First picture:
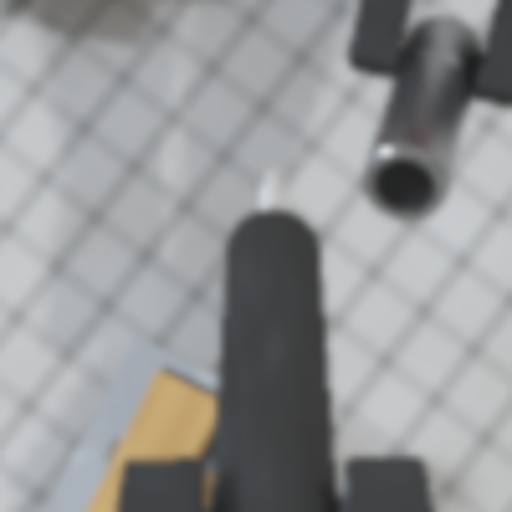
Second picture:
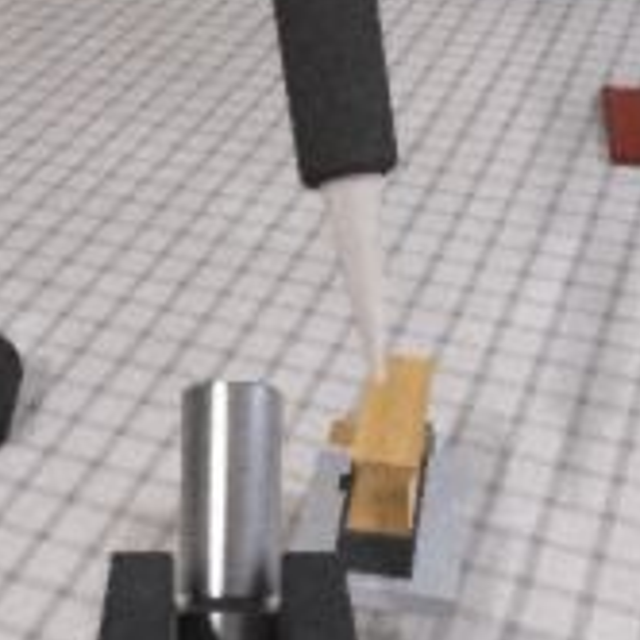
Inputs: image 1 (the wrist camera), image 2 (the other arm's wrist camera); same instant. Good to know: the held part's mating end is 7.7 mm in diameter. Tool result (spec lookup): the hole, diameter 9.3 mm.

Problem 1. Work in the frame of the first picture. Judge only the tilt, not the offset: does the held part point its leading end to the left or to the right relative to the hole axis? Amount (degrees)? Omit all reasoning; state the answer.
left, 10°
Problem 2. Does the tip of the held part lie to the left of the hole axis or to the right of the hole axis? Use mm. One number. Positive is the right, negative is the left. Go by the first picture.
-19
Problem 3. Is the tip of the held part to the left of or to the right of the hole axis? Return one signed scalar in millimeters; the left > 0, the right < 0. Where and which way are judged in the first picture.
19
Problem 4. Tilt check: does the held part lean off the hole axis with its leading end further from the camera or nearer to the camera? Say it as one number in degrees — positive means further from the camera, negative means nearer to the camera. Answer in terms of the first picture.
14
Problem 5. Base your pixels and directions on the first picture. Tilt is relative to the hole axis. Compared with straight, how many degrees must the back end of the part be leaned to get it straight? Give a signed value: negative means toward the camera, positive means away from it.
+14°
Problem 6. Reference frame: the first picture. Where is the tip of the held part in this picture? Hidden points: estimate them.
(273, 172)
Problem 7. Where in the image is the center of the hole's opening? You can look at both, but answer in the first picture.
(404, 186)
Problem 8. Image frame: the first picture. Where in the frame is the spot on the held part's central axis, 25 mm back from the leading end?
(273, 248)
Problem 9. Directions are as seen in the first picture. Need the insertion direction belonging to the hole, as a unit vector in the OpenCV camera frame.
[0.21, -0.70, 0.68]
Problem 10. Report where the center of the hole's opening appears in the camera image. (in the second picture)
(232, 390)
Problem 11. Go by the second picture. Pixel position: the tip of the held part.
(378, 381)
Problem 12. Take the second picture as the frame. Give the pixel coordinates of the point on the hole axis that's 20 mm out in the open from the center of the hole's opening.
(235, 234)
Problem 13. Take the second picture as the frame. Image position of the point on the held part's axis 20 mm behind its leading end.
(356, 222)
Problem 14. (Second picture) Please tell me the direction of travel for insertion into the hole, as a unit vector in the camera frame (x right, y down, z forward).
[-0.02, 1.00, -0.02]
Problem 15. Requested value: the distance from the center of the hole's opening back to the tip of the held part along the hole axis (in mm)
2 mm
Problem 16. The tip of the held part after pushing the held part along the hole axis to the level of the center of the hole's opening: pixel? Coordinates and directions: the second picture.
(378, 396)
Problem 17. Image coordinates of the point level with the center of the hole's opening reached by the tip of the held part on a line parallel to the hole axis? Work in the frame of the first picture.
(276, 165)
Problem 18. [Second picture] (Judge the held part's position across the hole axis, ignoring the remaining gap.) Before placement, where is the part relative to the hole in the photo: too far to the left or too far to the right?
It's too far to the right.
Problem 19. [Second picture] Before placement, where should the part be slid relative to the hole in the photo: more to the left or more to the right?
It should be slid more to the left.
